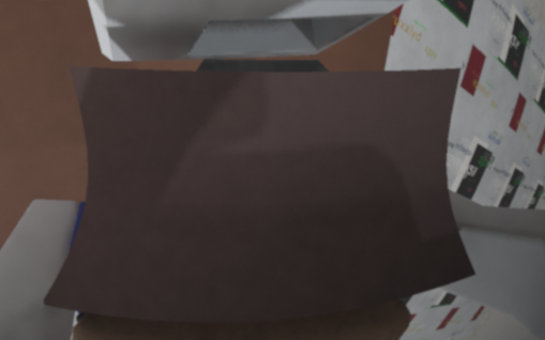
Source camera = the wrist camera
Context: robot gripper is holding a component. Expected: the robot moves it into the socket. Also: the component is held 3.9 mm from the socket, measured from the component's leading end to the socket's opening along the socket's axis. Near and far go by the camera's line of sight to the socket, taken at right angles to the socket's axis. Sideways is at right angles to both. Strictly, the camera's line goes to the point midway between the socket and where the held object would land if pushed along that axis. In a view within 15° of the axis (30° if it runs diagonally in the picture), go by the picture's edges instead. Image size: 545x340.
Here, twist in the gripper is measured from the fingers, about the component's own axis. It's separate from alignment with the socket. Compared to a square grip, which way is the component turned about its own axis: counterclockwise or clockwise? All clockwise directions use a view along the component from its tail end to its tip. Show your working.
Across its tip, its midline runs from (201, 73) to (305, 74)
Square in the fingers, that would run from (202, 71) to (303, 76)
So it's rolled about 7° counterclockwise
So: counterclockwise
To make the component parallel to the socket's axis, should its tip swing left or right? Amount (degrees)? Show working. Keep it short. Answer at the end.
Tip at (254, 74)
30 mm back along its center line: (254, 232)
If it were straight, that would be at (262, 227)
The difference has a component of 6.8 px left
At about 5.43 px/mm, that's 6.8 / 5.43 = 1.3 mm
Its tail end leans asin(1.3 / 30) = 2° that way, so its tip points right
So: left, 2°
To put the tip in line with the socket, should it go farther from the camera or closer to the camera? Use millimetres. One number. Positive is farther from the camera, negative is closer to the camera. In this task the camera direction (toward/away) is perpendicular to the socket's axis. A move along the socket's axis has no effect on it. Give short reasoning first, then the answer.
Tip at (254, 74), socket at (275, 39)
Gap along the axis ≈ 3.9 mm
Pushed straight in, it lands at (252, 54)
Its miss has a component of 12.5 px farther from the camera
Scale that way ≈ 1.24 px/mm
Offset = 12.5 / 1.24 = 10.1 mm
So: -10.1
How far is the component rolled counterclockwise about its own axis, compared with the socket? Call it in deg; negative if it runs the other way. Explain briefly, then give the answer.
Across its tip, its midline runs from (201, 73) to (305, 74)
Matched to the socket, that would run from (202, 71) to (303, 76)
So it's rolled about 7° counterclockwise
So: 7
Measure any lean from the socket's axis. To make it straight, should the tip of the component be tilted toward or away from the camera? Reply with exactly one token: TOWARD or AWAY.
TOWARD
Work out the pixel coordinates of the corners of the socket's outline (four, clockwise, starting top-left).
(212, 21), (370, 18), (316, 50), (189, 55)
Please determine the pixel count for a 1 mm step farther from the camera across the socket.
1.5
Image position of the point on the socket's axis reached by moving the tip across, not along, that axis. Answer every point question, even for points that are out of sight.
(278, 61)
